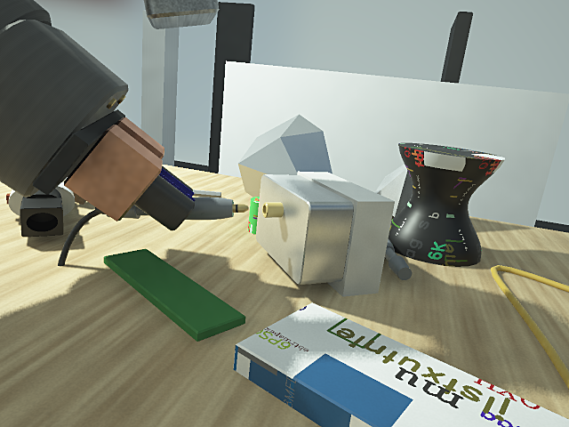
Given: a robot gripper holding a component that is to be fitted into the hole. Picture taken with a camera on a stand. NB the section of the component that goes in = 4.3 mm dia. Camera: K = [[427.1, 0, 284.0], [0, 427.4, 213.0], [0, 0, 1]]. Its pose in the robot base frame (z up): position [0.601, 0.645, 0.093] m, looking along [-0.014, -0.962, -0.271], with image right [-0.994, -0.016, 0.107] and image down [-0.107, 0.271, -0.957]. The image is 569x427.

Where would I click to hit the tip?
[248, 208]
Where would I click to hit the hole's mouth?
[264, 210]
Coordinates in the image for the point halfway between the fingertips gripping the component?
[183, 209]
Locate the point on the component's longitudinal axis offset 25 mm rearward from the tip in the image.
[198, 208]
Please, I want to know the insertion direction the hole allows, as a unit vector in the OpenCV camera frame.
[0.92, -0.01, 0.40]
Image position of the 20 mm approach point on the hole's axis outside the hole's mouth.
[226, 210]
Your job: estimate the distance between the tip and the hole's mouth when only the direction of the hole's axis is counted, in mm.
8.7 mm
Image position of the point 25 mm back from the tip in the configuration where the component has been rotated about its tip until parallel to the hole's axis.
[198, 208]
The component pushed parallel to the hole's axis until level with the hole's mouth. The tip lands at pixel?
[264, 208]
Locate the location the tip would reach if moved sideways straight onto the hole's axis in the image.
[248, 210]
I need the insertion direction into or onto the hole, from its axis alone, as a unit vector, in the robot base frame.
[-0.92, -0.40, 0.00]
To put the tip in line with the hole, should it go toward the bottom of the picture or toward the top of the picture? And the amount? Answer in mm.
Down, 1.0 mm
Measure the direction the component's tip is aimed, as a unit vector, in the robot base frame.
[-0.99, -0.01, 0.12]
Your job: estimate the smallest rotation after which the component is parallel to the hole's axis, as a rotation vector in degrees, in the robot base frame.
[3, -6, 23]
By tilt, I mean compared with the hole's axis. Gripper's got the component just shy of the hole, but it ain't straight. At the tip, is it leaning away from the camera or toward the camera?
Toward
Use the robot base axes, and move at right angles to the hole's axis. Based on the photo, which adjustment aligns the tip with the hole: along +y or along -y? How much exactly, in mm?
0.0 mm
